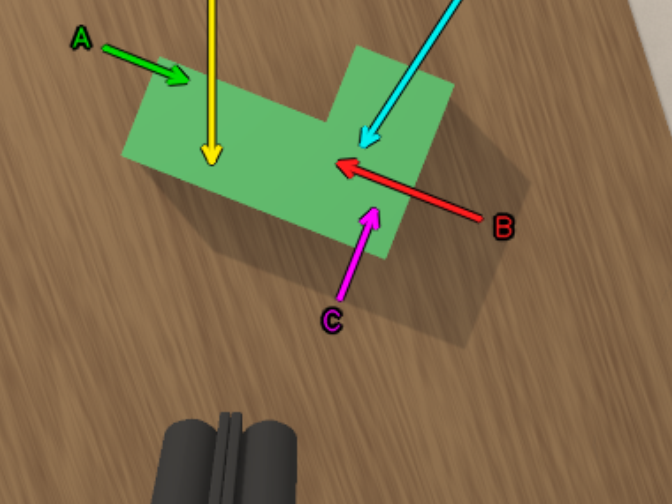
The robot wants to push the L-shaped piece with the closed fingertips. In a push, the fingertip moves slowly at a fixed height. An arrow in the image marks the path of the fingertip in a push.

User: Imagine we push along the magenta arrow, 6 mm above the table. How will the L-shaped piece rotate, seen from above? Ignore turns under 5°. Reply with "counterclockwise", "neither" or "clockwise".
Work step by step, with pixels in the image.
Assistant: The push goes from [339, 298] to [374, 211].
In the image, it goes mostly up.
The center of mass is at [299, 147].
The push's line passes right of the center of mass.
Pushing up, right of the center of mass, turns it counterclockwise.
Answer: counterclockwise
